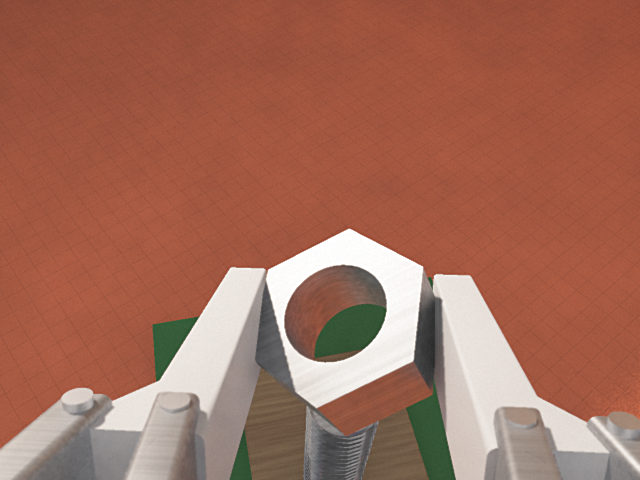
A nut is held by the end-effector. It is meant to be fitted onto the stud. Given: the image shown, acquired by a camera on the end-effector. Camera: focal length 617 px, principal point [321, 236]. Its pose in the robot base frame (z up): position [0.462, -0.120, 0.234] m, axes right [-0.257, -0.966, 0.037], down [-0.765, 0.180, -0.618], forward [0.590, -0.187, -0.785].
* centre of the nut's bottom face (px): [360, 347]
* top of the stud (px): [344, 399]
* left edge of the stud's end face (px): [310, 392]
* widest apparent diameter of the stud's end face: 70 px
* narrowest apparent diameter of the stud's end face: 65 px
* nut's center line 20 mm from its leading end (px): [334, 311]
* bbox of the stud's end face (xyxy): [310, 367, 379, 433]
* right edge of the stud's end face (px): [379, 405]
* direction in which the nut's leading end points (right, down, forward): [0.34, 0.54, 0.77]
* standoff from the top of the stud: 44 mm
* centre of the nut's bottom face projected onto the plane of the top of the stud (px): [347, 416]
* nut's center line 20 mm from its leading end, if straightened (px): [367, 305]
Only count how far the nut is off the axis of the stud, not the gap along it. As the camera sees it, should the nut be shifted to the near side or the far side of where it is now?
the far side
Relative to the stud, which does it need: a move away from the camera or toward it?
away
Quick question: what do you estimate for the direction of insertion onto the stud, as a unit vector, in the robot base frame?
[0.00, 0.00, -1.00]
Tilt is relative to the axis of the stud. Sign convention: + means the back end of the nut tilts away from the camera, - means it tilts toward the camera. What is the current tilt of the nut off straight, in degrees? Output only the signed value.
-7.3
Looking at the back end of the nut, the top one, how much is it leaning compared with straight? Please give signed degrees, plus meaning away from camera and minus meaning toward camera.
-7.3°
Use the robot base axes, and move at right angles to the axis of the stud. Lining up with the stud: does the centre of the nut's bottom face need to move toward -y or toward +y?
-y
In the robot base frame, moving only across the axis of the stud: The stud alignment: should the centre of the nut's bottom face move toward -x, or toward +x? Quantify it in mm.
+x, 6 mm
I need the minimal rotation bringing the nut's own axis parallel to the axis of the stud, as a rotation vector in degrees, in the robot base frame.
[22, -3, 0]
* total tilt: 22.0°
